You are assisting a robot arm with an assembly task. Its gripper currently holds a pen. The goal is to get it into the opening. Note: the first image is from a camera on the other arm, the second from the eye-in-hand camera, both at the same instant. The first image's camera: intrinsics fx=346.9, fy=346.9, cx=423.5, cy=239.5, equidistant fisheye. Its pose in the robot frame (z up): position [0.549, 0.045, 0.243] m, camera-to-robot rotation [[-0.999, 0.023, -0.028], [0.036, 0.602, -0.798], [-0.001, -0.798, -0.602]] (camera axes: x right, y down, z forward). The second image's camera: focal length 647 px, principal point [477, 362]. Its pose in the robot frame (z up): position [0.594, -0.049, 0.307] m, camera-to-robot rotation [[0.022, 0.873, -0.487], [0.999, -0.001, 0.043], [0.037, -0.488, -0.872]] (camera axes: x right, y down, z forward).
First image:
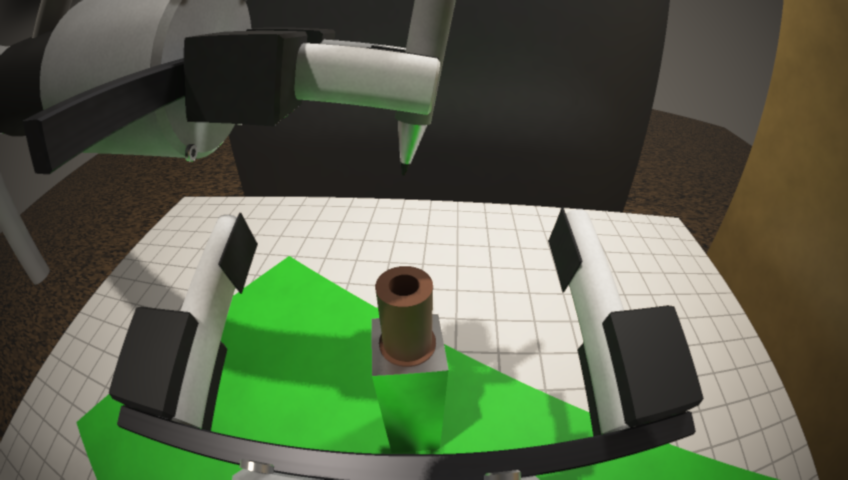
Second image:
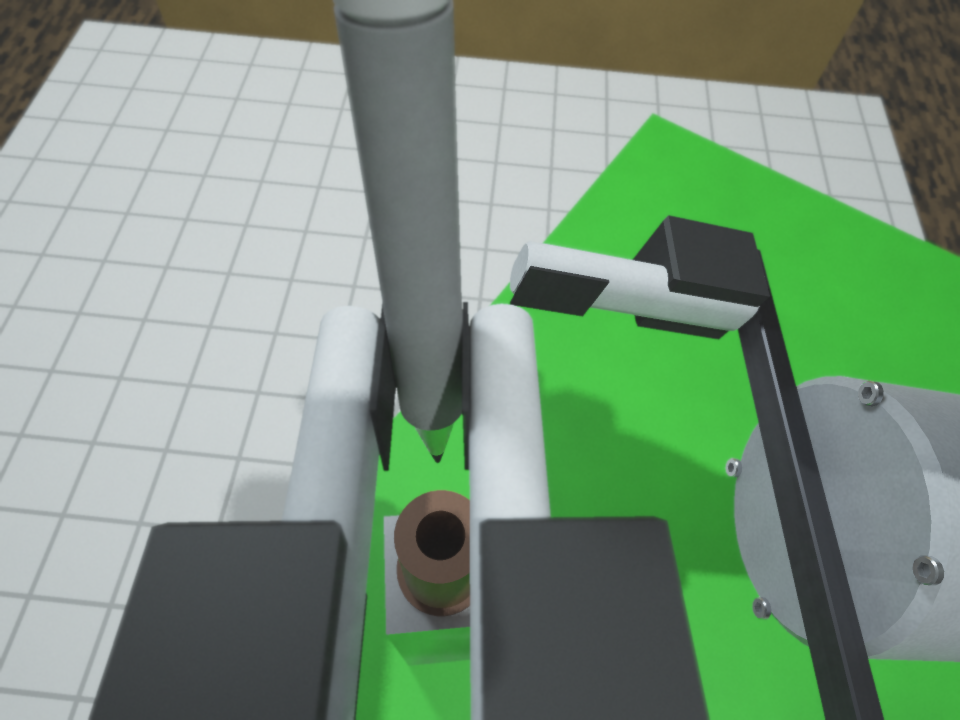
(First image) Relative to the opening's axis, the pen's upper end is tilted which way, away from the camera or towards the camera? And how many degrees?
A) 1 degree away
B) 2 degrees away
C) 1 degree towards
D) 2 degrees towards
B

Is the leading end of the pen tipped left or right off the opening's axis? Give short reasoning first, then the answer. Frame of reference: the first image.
Leading end at [403, 174]
50 mm back along its center line: [433, 9]
If it were straight, that would be at [399, 6]
The difference has a component of 34.6 px right
At about 3.85 px/mm, that's 34.6 / 3.85 = 9.0 mm
Its upper end leans asin(9.0 / 50) = 10° that way, so its leading end points left
Answer: Left

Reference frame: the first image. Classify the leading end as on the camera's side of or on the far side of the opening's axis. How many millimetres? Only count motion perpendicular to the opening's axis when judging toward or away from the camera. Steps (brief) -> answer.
The first image: leading end at [403, 174], opening at [404, 285]
The second image: leading end at [437, 460], opening at [440, 535]
Let g be the gap along the axis, d the offset away from the first image's camera, and s the offset to the right in the first image
s ≈ 1.5 mm
In the first image it looks 33.4 mm out along the axis: 0.71 g + 0.7 d - 0.01 s = 33.4
In the second image it looks 0.1 mm across the axis (right is positive): -1.0 d + 0.02 s = 0.1
Solving: g = 47.1 mm, d = -0.1 mm
Answer: Camera's side, 0.1 mm
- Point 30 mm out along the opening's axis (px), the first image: [400, 220]
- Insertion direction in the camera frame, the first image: [0.00, 0.80, 0.60]
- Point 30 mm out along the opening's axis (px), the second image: [438, 497]
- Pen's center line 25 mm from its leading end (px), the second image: [429, 375]
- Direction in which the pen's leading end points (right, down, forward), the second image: [0.00, 0.64, 0.77]
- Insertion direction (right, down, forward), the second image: [-0.04, 0.49, 0.87]
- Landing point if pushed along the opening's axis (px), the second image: [440, 529]
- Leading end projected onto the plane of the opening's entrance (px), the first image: [407, 285]
